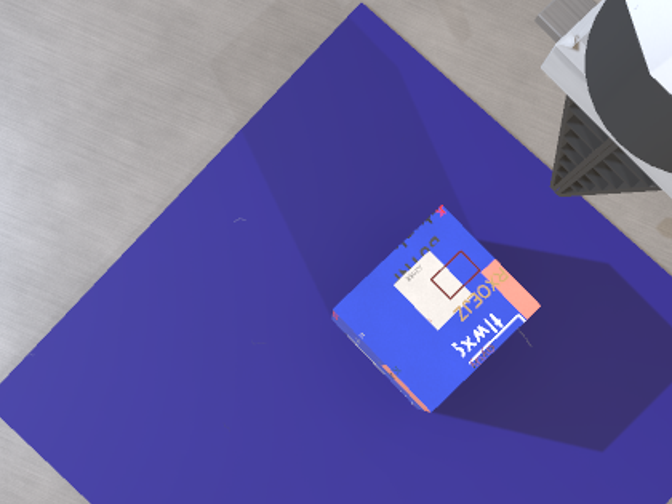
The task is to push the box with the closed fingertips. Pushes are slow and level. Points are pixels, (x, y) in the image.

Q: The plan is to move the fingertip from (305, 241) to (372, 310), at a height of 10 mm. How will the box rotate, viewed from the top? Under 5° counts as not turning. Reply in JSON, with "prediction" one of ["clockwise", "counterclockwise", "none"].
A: {"prediction": "counterclockwise"}
